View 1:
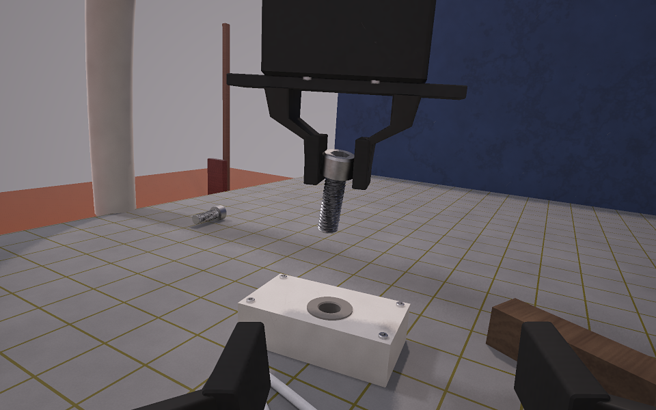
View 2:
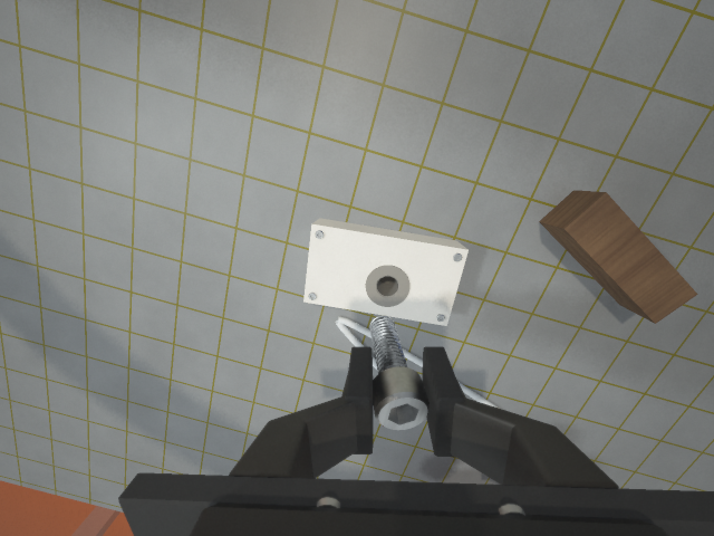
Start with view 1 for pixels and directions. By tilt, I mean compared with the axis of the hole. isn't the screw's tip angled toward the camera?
no

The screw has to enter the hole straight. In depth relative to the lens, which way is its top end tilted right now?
Toward the lens

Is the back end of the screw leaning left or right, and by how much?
Right, 5°

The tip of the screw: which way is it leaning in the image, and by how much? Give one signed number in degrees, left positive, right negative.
5°

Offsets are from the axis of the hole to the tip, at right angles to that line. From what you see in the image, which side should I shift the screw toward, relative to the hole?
The right
